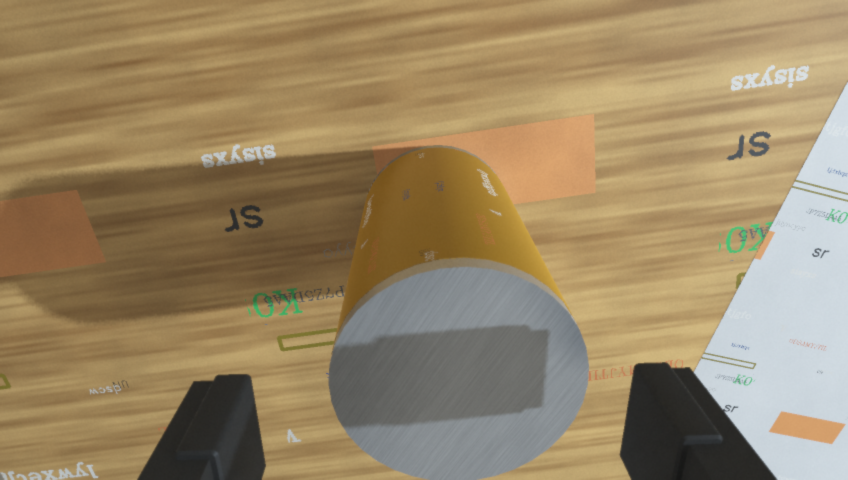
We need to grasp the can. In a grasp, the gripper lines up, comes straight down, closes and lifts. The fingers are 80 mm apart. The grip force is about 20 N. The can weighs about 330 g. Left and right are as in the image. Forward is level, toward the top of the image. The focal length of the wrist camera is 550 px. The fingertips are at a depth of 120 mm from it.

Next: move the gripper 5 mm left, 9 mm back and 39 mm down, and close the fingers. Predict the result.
A finger hits the can on the way in.
